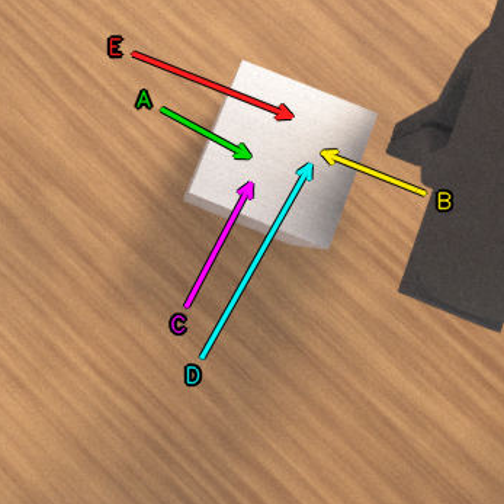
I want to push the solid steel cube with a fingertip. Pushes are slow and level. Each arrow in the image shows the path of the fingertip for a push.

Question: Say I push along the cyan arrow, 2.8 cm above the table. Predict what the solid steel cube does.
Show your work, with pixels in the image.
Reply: The push goes from (202, 357) to (309, 165).
In the image, it goes mostly up.
The center of mass is at (269, 161).
The push's line passes right of the center of mass.
Pushing up, right of the center of mass, turns it counterclockwise.
Answer: It slides, and turns counterclockwise by about 30° (seen from above).
